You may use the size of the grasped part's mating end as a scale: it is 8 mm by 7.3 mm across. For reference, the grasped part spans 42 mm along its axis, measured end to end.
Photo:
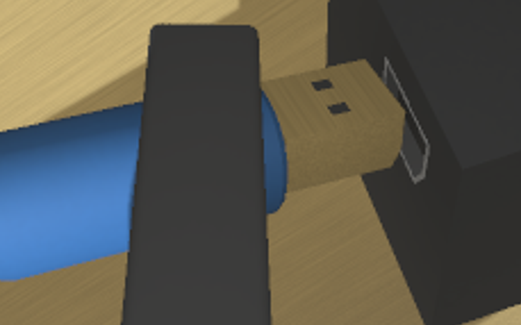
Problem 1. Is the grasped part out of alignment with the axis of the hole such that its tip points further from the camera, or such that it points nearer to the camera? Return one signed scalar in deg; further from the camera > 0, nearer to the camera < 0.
10

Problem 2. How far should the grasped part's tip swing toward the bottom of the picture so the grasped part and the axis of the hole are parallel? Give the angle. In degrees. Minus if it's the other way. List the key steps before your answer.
Tip at (383, 115)
30 mm back along its center line: (67, 190)
If it were straight, that would be at (67, 211)
The difference has a component of 19.5 px toward the top of the picture
At about 12.06 px/mm, that's 19.5 / 12.06 = 1.6 mm
Its tail end leans asin(1.6 / 30) = 3° that way, so its tip points toward the bottom of the picture
So: -3

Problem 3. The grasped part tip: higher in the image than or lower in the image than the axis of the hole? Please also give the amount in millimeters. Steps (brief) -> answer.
Tip at (383, 115), hole at (403, 126)
Gap along the axis ≈ 1.0 mm
Pushed straight in, it lands at (393, 112)
Its miss has a component of 16.7 px toward the top of the picture
Scale that way ≈ 11.28 px/mm
Offset = 16.7 / 11.28 = 1.5 mm
So: 1.5 mm higher

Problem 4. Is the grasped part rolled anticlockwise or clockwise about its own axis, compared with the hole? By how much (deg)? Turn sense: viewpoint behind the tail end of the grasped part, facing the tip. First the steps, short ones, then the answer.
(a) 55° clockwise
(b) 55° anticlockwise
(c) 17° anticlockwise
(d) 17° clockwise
Across its tip, its midline runs from (379, 146) to (386, 84)
Matched to the hole, that would run from (374, 137) to (391, 92)
So it's rolled about 17° anticlockwise
So: c

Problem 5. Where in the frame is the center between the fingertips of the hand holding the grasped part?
(201, 126)

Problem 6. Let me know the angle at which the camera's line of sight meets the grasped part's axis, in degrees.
66

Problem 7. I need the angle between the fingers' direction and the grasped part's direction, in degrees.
70

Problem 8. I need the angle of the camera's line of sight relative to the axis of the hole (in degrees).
75
